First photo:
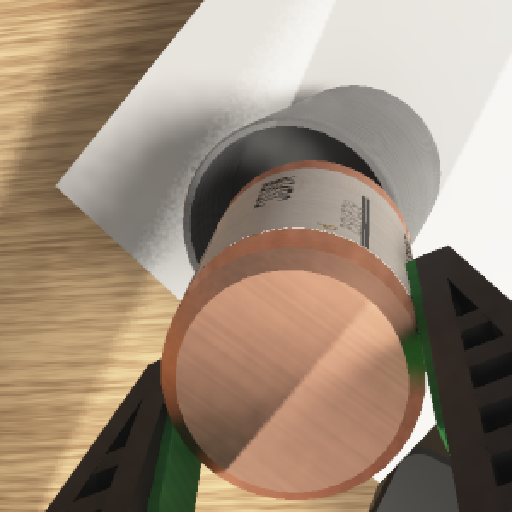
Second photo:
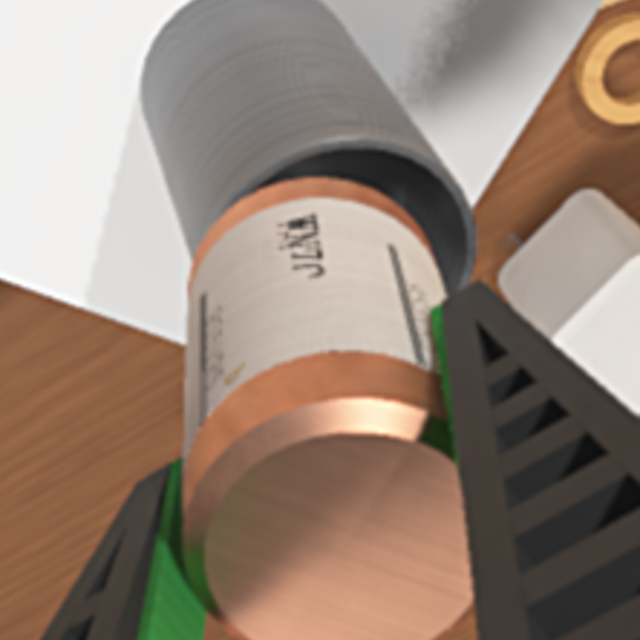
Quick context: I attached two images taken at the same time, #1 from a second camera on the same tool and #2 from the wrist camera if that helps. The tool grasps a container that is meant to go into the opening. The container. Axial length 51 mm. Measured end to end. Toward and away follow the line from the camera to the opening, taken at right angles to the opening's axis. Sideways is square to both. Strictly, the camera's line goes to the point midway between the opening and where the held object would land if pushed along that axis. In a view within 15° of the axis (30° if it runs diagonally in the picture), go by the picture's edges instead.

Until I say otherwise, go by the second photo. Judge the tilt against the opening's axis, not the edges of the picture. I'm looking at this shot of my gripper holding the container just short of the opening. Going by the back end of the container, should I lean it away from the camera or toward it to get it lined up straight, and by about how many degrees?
Away from the camera, 5°
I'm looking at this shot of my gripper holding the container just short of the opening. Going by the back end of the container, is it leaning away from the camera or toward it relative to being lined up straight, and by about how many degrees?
Toward the camera, 5°
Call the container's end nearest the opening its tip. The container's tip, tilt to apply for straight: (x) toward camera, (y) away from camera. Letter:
x
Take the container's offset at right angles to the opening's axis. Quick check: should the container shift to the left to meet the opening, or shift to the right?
It should shift to the right.
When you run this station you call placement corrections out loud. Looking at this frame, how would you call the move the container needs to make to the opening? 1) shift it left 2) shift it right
2
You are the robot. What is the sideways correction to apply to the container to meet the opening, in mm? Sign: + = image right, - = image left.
+4.4 mm
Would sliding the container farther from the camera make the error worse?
No
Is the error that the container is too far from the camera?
No
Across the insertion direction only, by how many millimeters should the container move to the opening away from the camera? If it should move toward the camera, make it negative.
+3.5 mm
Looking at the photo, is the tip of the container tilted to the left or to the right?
To the right.
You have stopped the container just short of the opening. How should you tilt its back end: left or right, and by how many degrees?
Right, 8°
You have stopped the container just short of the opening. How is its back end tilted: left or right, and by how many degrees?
Left, 8°
